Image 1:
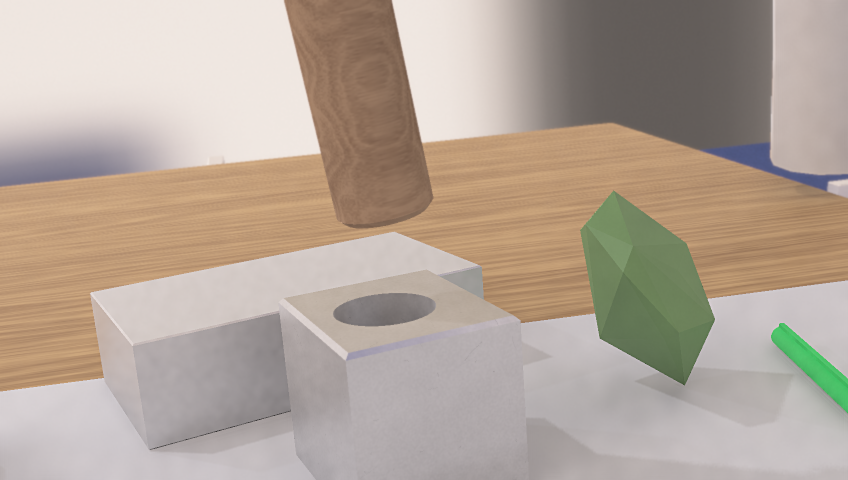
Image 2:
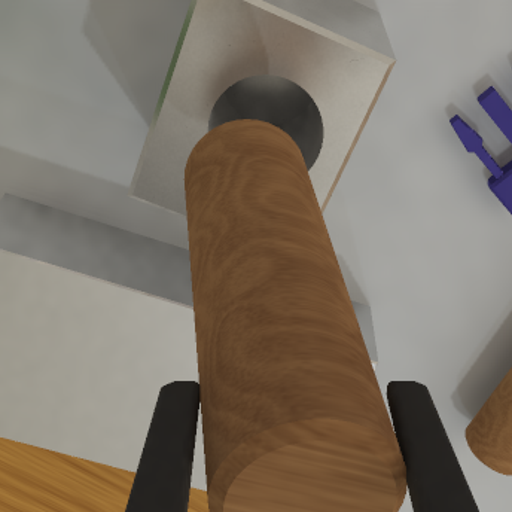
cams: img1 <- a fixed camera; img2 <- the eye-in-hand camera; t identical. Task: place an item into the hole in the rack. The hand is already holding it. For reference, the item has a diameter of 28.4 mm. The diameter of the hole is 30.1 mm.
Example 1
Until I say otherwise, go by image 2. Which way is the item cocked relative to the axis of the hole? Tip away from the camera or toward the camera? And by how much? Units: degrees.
toward, 2 degrees
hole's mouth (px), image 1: (384, 308)
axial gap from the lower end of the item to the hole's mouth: 27.5 mm
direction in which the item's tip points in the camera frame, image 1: [0.20, 0.93, 0.30]
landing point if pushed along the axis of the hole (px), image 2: (249, 134)
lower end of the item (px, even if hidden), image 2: (244, 175)
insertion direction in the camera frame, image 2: [0.02, -0.59, 0.80]
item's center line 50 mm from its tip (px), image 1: (347, 40)
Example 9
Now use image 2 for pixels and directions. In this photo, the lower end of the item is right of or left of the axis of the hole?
left
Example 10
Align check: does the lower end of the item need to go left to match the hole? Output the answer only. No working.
no
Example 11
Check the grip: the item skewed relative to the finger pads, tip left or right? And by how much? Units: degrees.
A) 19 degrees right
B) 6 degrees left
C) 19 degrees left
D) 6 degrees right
B
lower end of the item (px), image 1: (386, 213)
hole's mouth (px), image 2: (265, 134)
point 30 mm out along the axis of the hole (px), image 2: (262, 178)
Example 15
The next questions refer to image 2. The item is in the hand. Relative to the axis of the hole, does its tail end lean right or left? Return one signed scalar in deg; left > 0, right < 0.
-8
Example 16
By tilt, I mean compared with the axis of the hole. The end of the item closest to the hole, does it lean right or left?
It leans left.
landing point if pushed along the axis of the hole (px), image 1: (394, 304)
